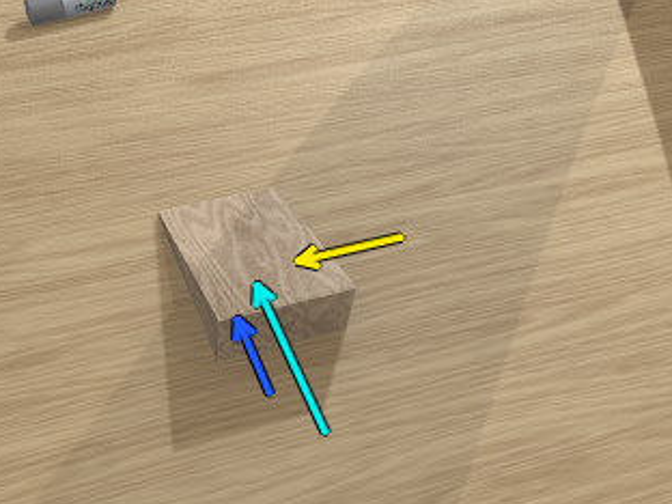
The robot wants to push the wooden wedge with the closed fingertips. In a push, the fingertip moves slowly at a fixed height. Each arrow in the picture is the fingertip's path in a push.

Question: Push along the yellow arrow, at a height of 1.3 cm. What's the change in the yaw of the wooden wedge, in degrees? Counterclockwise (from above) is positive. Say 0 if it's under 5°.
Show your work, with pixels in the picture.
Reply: The push goes from [400, 237] to [298, 261].
In the picture, it goes mostly left.
The center of mass is at [258, 275]. Projected to the push's height, it's at [258, 268].
The push's line passes through the center of mass.
Pushing left, through the center of mass, slides it with almost no turn.
Answer: 0
